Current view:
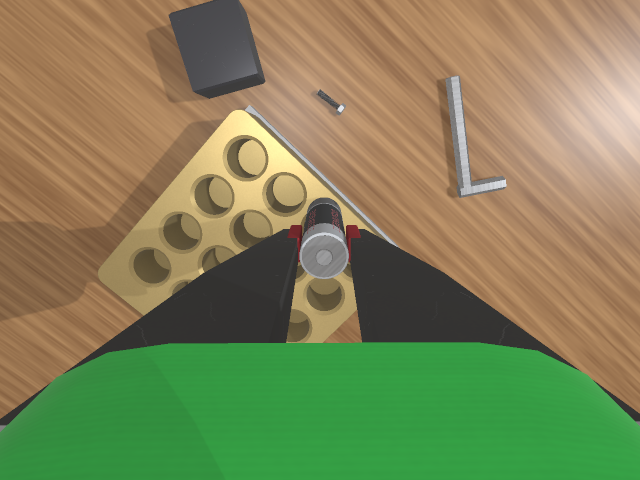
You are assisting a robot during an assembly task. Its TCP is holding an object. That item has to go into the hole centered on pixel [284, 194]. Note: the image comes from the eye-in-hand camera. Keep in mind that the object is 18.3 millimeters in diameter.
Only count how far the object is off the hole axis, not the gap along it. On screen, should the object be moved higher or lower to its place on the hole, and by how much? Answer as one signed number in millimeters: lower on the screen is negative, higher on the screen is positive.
+10.0 mm

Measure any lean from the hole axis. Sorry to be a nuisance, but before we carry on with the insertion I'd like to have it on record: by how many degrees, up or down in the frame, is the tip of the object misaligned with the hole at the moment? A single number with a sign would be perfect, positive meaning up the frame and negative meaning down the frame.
+4°

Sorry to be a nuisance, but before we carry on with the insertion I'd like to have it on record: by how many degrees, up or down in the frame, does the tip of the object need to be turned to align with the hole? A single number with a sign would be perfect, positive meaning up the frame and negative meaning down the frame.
-4°
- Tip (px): (324, 214)
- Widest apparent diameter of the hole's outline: 39 px
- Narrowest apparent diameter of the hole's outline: 37 px
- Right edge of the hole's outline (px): (303, 194)
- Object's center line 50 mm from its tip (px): (324, 243)
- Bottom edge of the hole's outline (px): (285, 213)
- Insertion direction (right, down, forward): [0.00, -0.23, 0.97]

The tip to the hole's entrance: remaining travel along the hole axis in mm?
Hard to tell when looking along the axis: probably 0 to 17 mm. A look from the side would settle it.
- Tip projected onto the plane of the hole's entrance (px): (324, 213)
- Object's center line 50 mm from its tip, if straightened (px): (322, 234)
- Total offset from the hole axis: 23.3 mm
